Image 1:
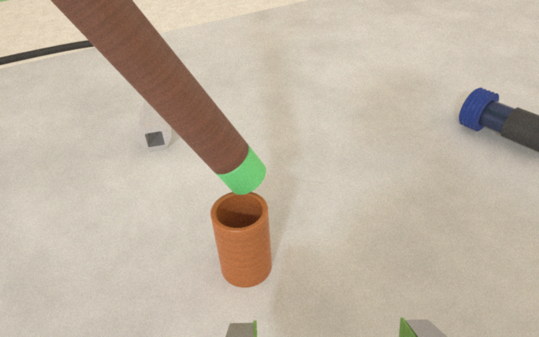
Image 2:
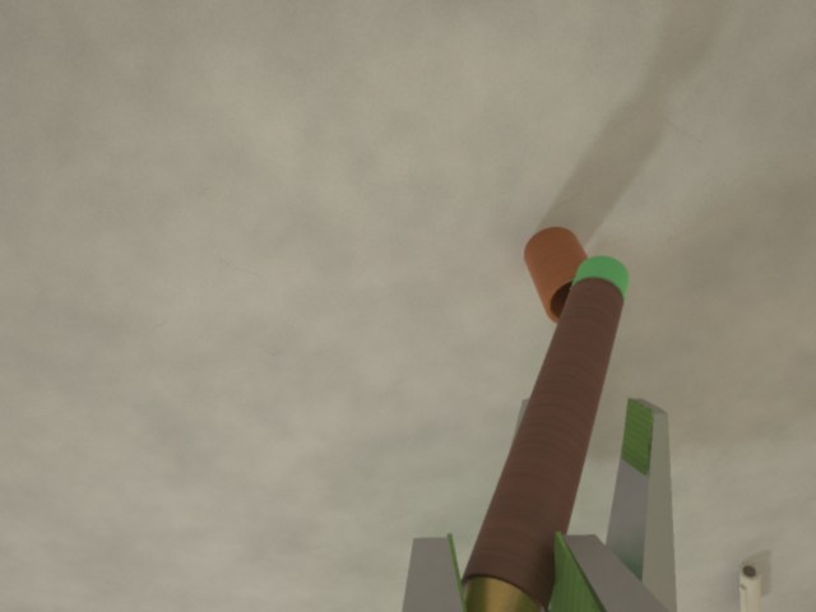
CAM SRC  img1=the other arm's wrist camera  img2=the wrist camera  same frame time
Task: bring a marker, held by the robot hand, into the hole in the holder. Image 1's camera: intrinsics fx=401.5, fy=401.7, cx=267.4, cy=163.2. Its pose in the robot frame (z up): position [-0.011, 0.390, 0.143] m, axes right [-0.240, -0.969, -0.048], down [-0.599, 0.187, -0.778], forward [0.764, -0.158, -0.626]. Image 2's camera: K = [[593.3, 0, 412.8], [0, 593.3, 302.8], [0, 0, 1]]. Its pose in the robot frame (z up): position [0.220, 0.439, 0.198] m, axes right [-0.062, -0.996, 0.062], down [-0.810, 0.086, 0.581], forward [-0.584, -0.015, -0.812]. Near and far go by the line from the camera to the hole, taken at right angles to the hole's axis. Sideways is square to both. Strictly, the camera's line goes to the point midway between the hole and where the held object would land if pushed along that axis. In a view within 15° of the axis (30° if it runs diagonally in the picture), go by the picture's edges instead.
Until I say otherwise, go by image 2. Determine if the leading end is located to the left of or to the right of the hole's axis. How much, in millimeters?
12 mm right

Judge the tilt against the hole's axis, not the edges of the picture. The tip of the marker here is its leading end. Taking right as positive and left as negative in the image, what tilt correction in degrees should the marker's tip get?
-24°

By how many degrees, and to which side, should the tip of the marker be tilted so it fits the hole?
24° to the left

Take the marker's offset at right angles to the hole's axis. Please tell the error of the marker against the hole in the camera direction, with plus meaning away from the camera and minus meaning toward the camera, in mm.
-8 mm

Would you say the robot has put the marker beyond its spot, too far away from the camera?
No
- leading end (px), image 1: (249, 178)
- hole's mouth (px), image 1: (239, 209)
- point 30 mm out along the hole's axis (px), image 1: (230, 145)
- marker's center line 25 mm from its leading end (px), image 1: (213, 138)
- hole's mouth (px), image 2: (576, 302)
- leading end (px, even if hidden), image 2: (603, 276)
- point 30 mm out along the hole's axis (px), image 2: (604, 358)
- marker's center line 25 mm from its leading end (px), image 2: (589, 319)
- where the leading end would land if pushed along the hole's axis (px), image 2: (599, 270)
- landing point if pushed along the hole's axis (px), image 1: (249, 185)

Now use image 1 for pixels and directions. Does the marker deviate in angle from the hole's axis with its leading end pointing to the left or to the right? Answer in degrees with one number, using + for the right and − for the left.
+27

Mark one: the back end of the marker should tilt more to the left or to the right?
right
